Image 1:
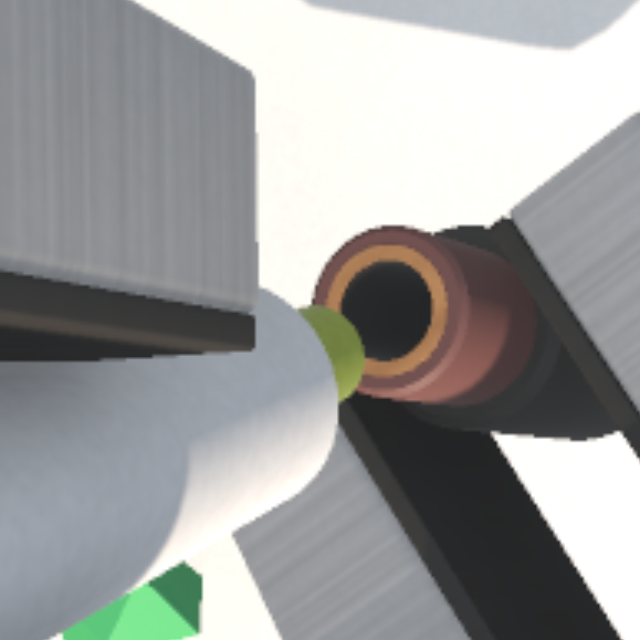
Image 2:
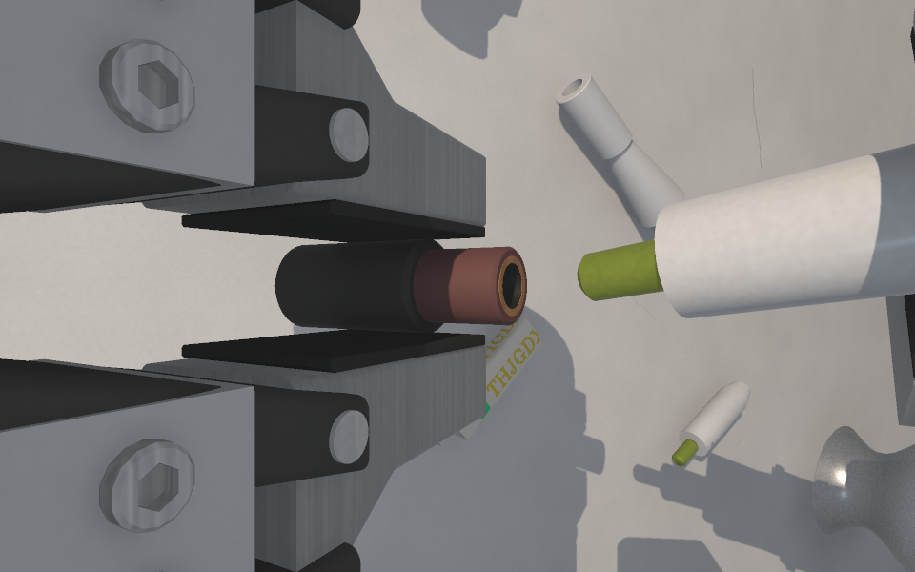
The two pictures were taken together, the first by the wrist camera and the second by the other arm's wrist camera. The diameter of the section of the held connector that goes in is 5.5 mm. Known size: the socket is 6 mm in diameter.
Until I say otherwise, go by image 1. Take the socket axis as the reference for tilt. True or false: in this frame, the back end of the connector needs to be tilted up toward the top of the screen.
True
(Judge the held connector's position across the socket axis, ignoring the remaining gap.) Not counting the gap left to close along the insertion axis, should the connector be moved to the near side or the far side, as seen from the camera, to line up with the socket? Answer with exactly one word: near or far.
far
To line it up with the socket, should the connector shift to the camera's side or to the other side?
the other side
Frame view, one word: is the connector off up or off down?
down
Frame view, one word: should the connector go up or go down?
up
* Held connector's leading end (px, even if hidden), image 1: [323, 352]
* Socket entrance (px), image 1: [385, 310]
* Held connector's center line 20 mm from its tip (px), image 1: [141, 437]
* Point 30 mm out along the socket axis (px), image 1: [124, 254]
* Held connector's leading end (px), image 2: [586, 278]
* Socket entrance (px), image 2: [512, 285]
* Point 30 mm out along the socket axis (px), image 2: [778, 285]
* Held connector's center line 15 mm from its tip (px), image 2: [721, 254]
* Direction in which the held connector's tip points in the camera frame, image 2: [-0.72, 0.15, 0.68]
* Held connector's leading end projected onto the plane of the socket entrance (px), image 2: [500, 278]
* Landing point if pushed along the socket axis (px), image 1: [403, 365]
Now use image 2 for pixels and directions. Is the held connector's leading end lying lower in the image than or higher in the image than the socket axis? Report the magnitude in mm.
0.9 mm higher
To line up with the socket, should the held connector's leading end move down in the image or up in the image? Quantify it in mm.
0.9 mm down
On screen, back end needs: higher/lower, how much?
Lower, 8.6°
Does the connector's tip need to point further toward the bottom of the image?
No
